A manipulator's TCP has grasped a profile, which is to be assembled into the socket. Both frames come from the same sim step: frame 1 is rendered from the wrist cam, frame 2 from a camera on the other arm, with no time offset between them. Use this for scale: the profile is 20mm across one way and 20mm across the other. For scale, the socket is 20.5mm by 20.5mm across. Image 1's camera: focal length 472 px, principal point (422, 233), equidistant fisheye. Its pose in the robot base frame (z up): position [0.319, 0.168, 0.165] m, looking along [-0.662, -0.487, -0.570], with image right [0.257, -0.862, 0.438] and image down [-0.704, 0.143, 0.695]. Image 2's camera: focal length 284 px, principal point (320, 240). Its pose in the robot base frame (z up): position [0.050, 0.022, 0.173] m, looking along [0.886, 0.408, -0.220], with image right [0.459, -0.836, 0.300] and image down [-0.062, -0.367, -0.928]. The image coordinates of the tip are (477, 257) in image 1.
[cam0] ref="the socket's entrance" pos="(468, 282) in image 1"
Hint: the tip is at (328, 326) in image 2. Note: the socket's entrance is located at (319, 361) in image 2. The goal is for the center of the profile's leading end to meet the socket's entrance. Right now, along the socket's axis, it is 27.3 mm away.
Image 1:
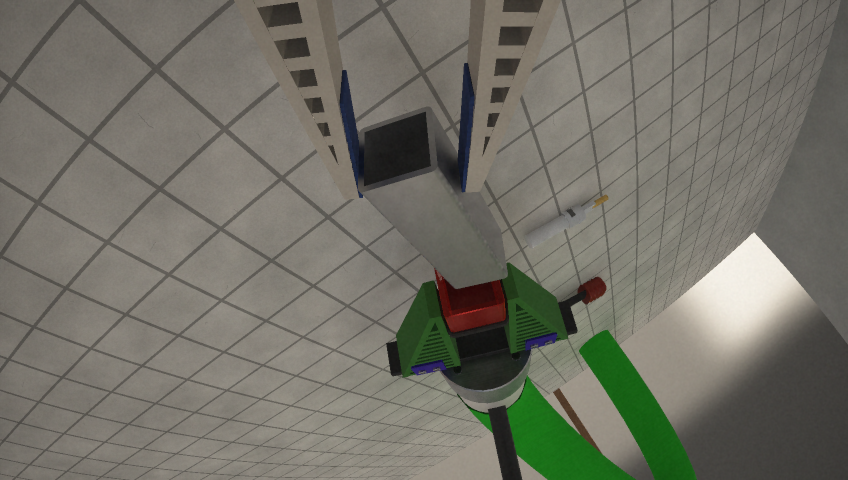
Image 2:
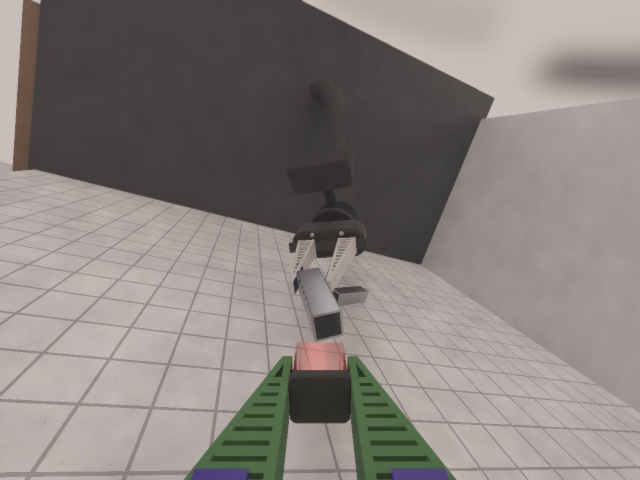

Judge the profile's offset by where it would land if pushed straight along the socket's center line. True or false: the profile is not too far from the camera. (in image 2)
True

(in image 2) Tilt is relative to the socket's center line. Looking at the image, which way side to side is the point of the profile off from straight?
Right

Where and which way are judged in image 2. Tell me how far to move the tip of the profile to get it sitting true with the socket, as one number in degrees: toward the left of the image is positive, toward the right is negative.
12°

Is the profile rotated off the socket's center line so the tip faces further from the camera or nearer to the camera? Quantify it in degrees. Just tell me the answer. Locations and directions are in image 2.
0°

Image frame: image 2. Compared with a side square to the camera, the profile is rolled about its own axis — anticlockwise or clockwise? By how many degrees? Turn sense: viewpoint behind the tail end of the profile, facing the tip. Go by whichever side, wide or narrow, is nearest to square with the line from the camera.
anticlockwise, 13°

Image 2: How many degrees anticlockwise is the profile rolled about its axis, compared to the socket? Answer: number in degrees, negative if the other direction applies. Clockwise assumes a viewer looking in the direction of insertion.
-6

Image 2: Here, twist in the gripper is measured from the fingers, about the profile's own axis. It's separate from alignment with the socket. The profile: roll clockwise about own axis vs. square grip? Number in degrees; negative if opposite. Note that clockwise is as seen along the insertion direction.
0

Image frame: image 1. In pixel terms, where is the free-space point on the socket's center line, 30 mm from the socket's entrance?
(460, 250)

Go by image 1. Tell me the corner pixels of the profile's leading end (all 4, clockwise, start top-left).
(448, 239), (500, 226), (508, 277), (453, 289)

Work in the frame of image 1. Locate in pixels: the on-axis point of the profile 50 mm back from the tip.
(424, 186)

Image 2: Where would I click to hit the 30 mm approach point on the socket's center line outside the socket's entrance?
(319, 327)

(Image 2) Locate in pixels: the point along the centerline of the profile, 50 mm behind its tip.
(313, 289)

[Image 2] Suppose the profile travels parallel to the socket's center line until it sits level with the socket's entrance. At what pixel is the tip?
(329, 356)

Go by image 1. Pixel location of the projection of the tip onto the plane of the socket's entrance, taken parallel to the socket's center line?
(482, 286)

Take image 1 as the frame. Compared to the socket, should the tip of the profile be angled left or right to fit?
Left.
